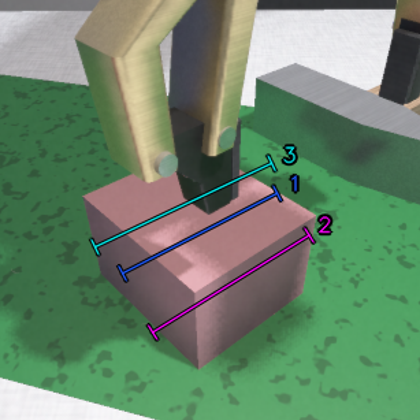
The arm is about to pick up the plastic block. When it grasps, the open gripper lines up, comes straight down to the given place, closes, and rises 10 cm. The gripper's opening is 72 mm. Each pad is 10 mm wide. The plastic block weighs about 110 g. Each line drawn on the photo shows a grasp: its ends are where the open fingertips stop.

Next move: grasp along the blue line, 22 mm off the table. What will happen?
It's held firmly, and lifts cleanly.
